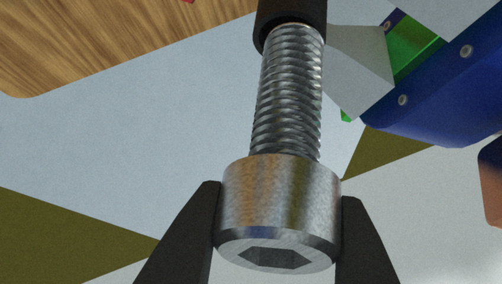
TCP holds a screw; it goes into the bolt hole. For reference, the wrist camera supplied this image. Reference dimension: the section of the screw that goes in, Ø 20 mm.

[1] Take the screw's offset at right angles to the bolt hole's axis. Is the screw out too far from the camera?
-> No
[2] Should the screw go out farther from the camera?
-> Yes
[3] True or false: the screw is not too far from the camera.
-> True
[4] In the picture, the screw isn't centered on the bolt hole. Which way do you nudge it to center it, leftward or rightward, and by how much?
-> Leftward, 2.1 mm
